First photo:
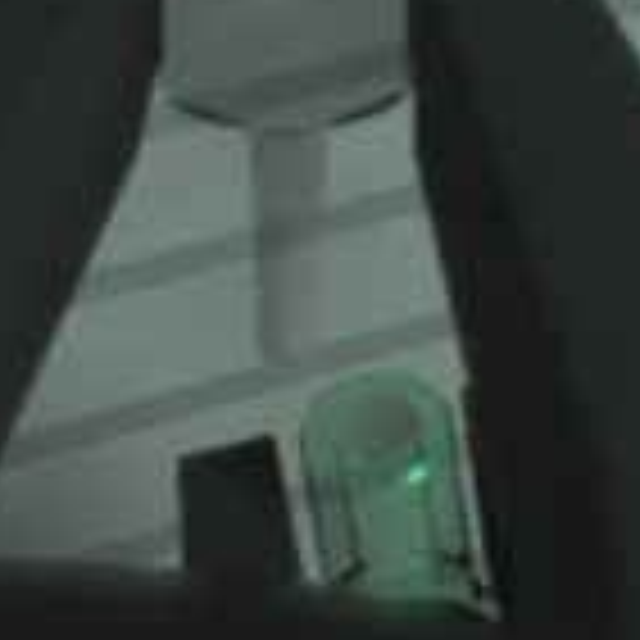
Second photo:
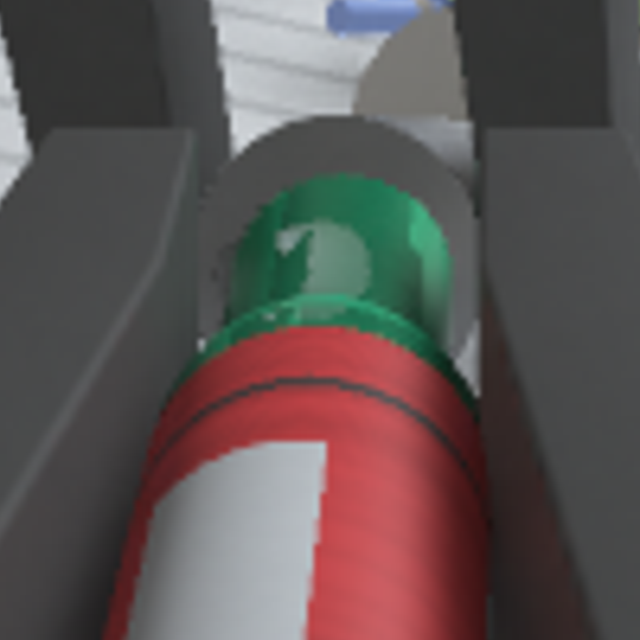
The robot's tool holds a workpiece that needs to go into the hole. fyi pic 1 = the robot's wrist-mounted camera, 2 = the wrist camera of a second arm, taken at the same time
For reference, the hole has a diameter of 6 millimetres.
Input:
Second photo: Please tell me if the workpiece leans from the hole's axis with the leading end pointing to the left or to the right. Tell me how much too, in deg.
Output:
12° left
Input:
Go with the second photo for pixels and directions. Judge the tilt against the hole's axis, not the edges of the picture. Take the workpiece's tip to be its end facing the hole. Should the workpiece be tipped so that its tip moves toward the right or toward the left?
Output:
Its tip should move toward the right.
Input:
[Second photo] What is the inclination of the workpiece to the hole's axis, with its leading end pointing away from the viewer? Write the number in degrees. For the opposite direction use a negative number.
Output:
-16
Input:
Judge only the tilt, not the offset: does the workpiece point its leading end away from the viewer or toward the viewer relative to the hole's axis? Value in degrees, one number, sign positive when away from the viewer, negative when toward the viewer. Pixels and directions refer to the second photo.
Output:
-16
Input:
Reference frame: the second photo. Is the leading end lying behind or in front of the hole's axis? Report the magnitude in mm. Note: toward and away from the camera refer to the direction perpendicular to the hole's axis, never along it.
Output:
3.2 mm behind
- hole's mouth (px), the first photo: (375, 426)
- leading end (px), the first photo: (288, 348)
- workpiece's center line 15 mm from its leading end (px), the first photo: (287, 144)
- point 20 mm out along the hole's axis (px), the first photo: (340, 216)
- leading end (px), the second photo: (254, 277)
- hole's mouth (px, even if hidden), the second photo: (343, 276)
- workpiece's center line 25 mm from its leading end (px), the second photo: (354, 265)
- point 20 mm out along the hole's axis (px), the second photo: (358, 152)
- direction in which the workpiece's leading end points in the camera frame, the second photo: [-0.17, -0.15, -0.97]
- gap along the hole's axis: 6.7 mm
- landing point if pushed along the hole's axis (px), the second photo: (245, 323)
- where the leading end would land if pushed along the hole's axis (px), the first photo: (300, 416)
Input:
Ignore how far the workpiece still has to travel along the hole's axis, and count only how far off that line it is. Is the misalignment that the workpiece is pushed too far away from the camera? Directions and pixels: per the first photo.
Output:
Yes
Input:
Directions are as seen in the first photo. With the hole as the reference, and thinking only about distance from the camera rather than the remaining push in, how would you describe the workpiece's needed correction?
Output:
Closer to the camera
